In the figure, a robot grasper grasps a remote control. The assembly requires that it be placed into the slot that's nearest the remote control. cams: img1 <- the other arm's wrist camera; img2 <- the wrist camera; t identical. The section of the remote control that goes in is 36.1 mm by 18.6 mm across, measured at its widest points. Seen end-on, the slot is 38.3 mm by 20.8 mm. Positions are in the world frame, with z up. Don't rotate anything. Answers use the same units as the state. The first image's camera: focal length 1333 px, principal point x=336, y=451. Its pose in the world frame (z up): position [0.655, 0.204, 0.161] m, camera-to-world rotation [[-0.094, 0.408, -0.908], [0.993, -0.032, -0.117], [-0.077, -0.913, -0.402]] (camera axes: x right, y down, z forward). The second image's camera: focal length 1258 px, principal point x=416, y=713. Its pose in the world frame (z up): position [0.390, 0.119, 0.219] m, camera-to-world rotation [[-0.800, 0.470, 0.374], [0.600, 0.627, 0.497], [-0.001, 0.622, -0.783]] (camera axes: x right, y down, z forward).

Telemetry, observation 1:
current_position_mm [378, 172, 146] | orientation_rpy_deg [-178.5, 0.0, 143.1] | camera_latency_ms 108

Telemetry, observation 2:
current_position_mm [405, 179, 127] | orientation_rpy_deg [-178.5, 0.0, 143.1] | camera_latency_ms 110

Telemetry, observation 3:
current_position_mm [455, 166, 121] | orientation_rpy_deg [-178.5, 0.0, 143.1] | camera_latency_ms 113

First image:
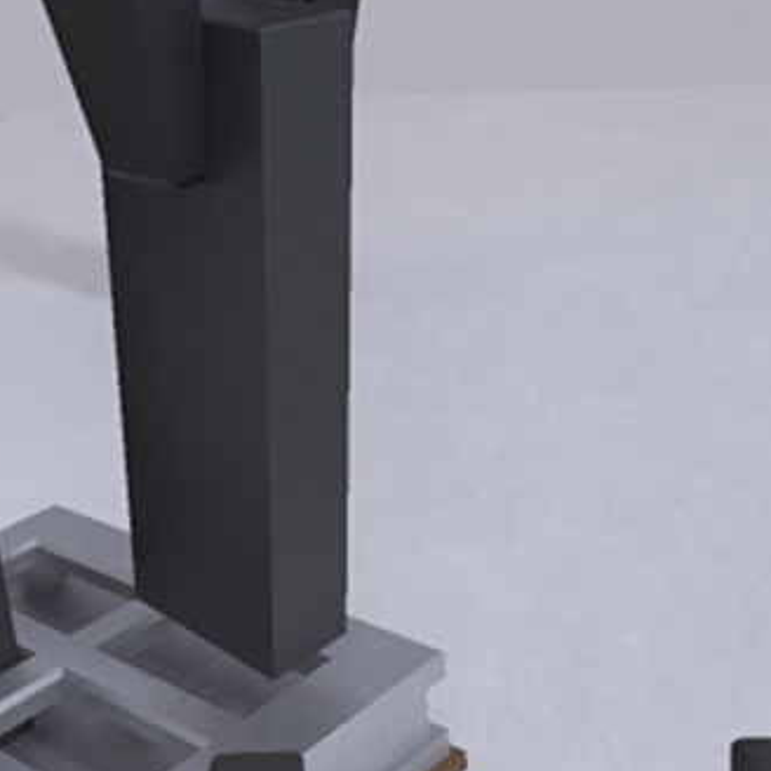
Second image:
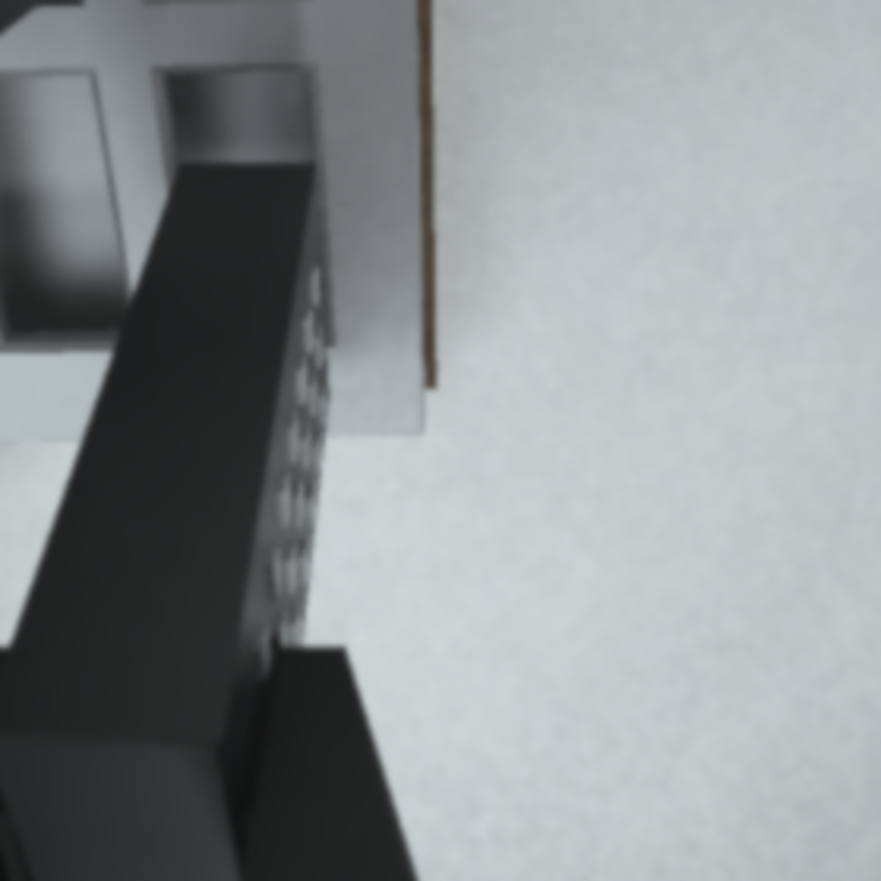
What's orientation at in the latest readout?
[-178.5, 0.0, 143.1]
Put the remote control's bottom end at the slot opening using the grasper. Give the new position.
[452, 159, 112]
